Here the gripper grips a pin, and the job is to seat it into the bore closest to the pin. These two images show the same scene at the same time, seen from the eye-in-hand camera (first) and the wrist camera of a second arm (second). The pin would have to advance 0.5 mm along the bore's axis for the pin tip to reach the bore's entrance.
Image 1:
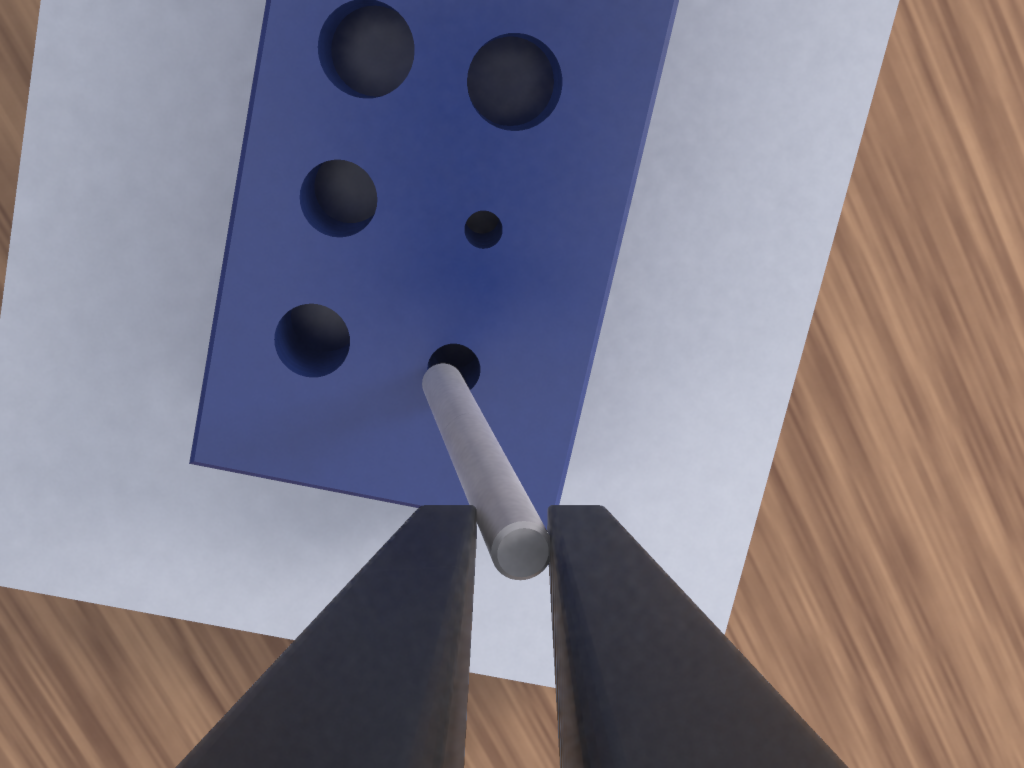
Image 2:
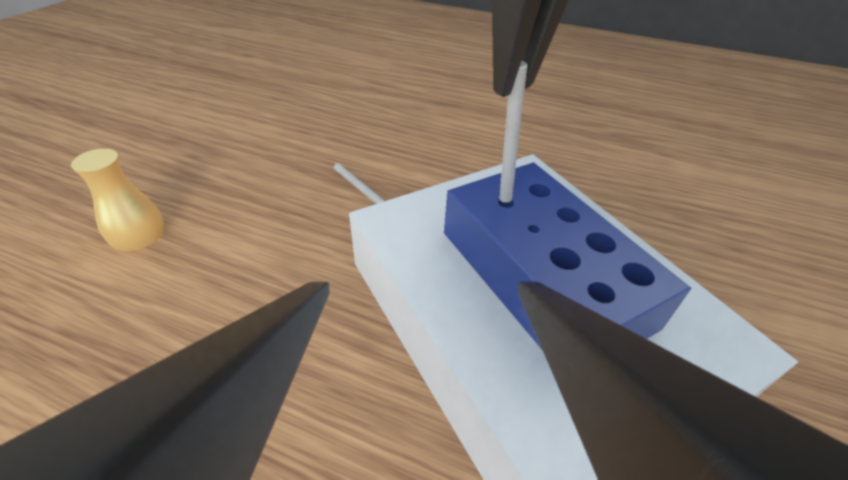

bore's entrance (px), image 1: (453, 369)
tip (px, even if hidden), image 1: (442, 382)
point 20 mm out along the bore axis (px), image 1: (452, 406)
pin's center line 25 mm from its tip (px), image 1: (465, 431)
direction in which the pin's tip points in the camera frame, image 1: [-0.16, -0.23, 0.96]
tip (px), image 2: (505, 198)
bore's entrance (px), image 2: (506, 202)
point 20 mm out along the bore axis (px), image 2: (513, 166)
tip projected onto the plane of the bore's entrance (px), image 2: (505, 199)
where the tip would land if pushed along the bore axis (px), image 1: (442, 381)

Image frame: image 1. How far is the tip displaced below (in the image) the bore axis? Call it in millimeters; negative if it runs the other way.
+2

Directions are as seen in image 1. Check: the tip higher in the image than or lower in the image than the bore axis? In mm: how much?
2 mm lower

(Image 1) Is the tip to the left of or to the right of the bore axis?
left

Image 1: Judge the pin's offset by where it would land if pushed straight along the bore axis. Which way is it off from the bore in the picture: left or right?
Left

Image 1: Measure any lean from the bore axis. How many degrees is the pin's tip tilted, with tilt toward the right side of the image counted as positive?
-7°

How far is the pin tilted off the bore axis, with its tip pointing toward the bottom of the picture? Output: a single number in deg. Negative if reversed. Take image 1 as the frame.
0

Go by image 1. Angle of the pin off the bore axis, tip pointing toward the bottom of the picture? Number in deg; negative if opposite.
0
